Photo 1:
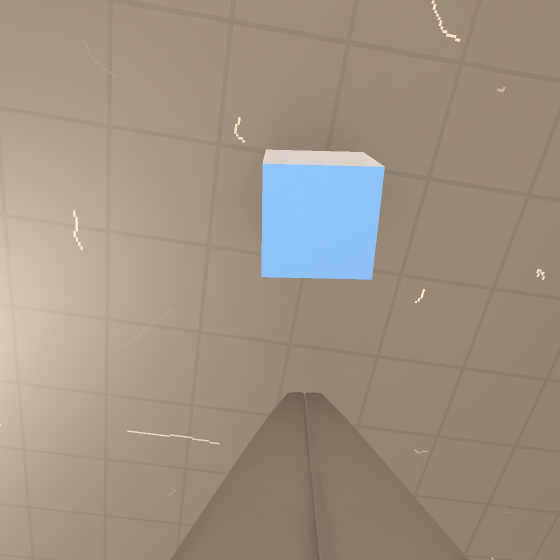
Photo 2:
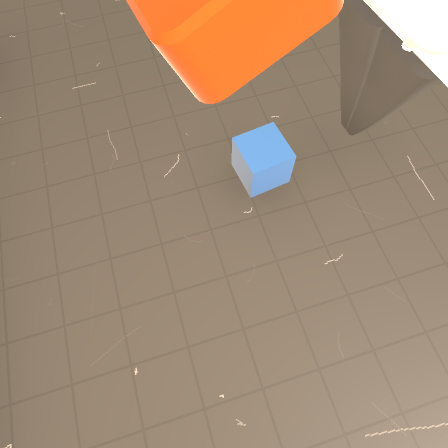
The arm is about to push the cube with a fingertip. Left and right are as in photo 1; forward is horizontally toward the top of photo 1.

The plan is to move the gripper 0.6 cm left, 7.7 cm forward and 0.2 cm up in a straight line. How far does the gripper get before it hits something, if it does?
About 4.2 cm
